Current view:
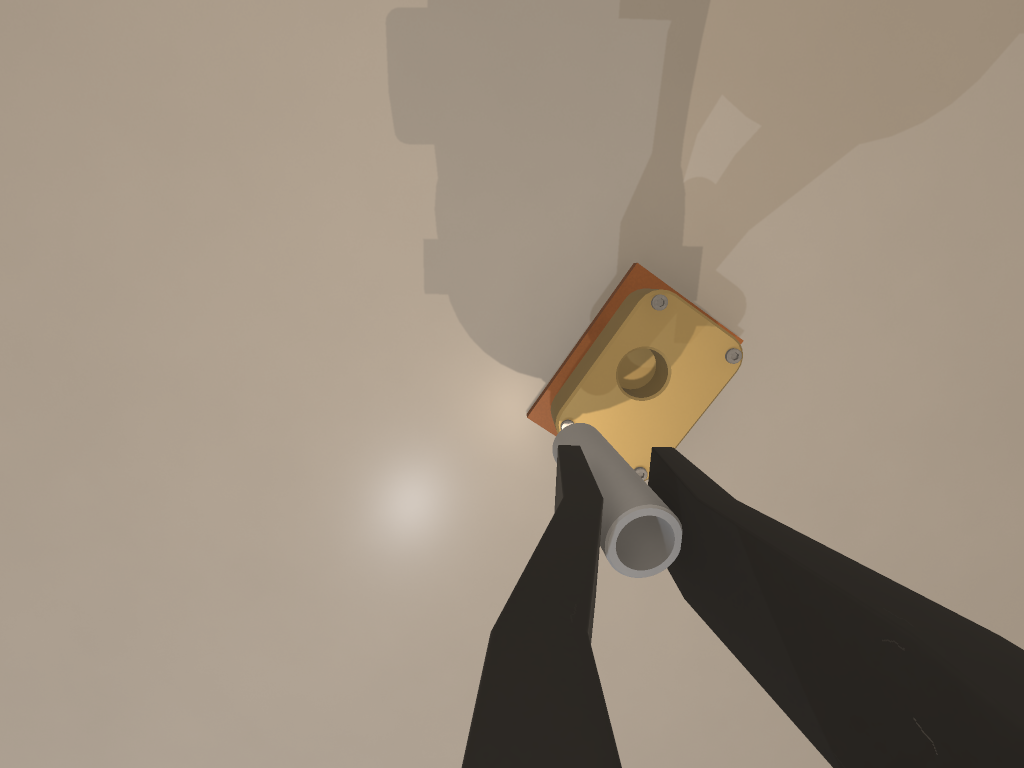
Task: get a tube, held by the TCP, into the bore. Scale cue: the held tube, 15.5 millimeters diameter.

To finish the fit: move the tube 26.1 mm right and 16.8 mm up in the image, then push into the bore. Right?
Not yet. Tilt the tube's tail end 6 degrees left, pivoting on its leading end. Then make that move, and slide it straight in.
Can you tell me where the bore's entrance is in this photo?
(643, 374)
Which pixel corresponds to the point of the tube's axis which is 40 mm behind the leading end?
(627, 517)
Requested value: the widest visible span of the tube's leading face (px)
52 px
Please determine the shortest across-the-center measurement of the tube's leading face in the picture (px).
48 px
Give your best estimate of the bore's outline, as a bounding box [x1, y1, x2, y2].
[618, 349, 668, 398]
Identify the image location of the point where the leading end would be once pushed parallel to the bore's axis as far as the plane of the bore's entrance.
(566, 421)
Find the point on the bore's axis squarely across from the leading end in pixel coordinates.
(670, 392)
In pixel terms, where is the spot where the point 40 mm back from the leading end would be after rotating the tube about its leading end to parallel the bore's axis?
(608, 517)
